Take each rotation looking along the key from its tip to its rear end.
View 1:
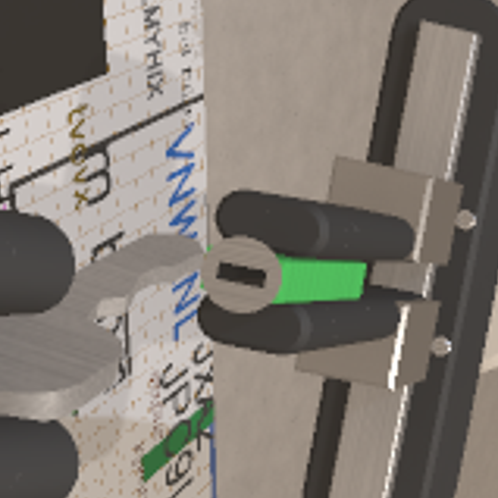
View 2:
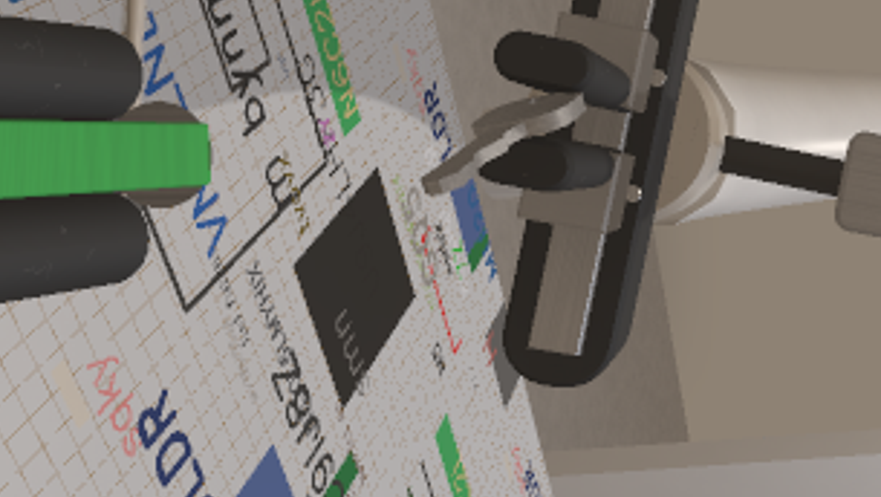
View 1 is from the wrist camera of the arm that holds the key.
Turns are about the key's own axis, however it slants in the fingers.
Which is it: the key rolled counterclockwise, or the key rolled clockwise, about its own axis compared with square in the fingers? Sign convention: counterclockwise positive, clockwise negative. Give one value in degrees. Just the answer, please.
22
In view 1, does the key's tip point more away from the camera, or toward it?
away
